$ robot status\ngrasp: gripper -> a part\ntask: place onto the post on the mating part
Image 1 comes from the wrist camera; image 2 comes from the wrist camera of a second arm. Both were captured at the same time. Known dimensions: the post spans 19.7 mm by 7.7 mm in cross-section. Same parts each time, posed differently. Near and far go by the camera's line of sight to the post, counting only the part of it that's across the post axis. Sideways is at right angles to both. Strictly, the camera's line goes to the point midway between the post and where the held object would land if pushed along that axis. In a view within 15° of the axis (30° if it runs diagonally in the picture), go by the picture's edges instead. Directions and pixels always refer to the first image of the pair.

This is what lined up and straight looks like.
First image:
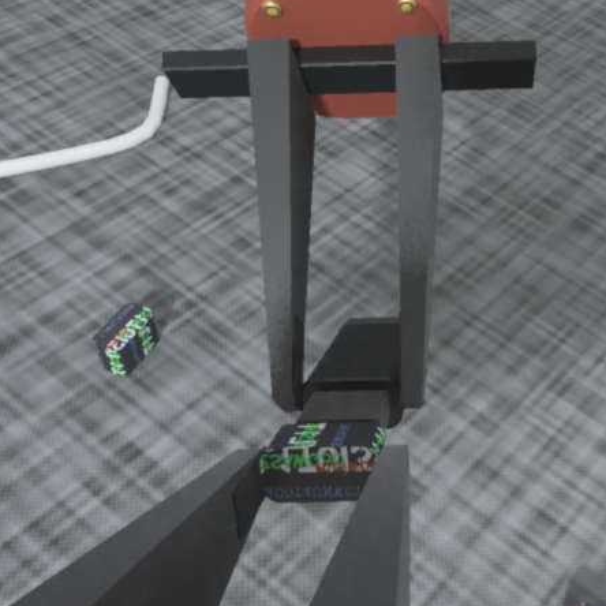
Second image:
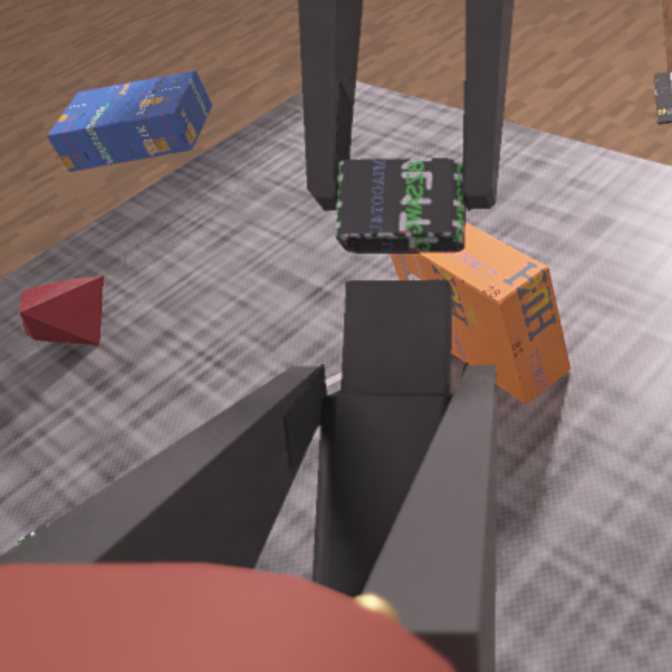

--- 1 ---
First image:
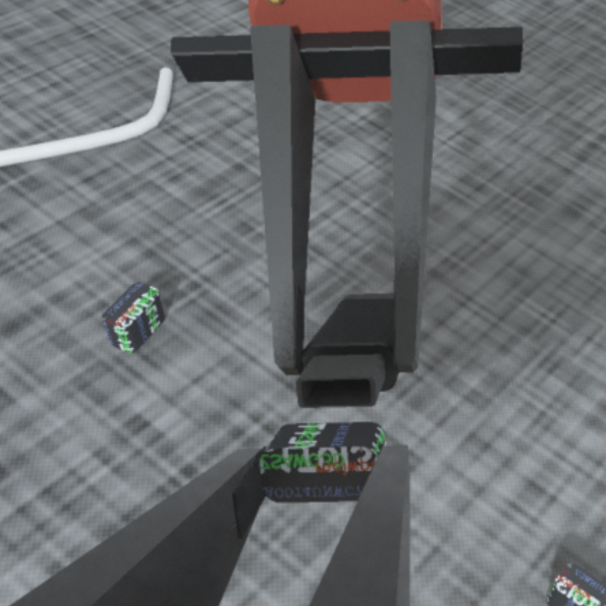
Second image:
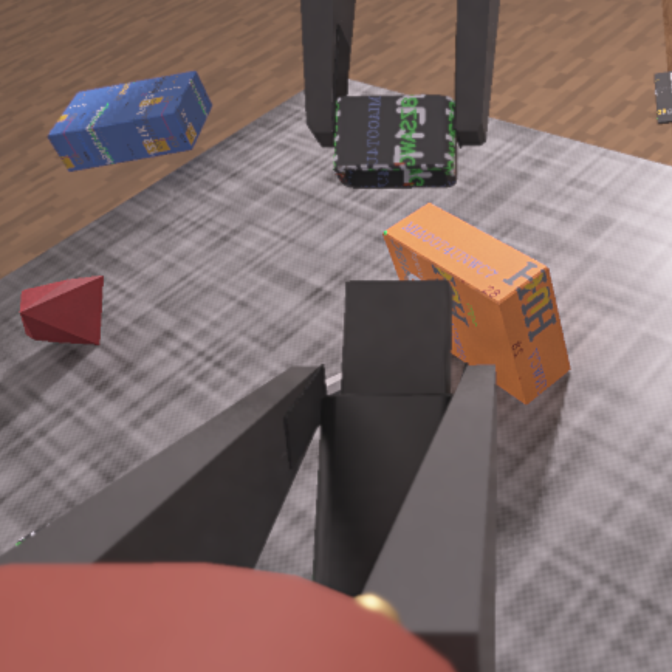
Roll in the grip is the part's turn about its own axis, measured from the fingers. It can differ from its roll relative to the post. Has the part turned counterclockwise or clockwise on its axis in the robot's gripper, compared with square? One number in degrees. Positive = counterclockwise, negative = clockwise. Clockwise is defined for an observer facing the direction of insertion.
0.0
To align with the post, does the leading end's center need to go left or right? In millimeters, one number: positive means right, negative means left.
-4.8
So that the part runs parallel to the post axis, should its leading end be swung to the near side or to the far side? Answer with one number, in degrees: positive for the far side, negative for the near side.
0.0
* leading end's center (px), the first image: (332, 447)
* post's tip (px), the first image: (336, 392)

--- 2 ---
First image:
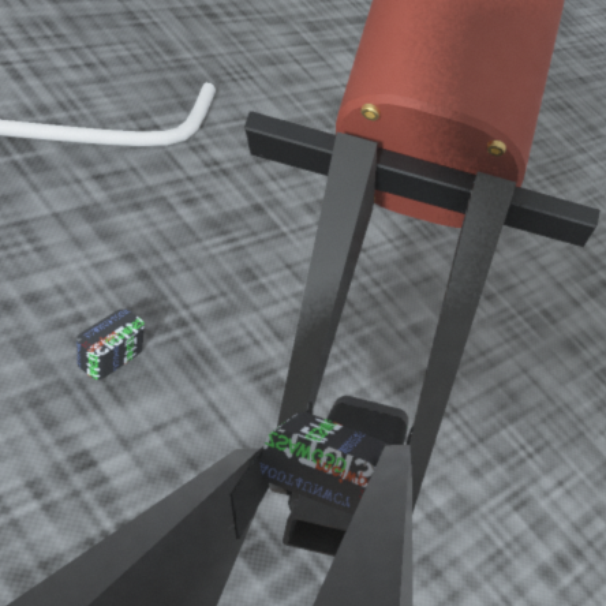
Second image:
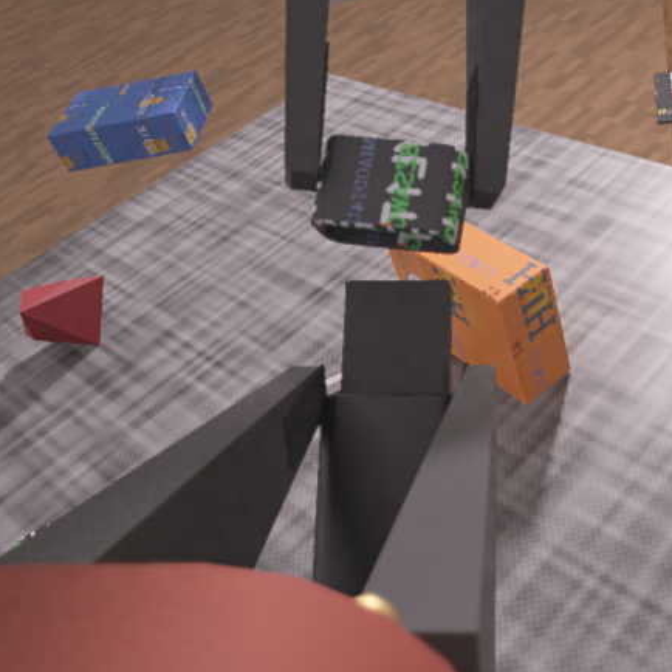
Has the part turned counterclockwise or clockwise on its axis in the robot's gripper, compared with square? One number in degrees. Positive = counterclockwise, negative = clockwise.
-21.2
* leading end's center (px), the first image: (338, 451)
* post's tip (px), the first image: (326, 539)
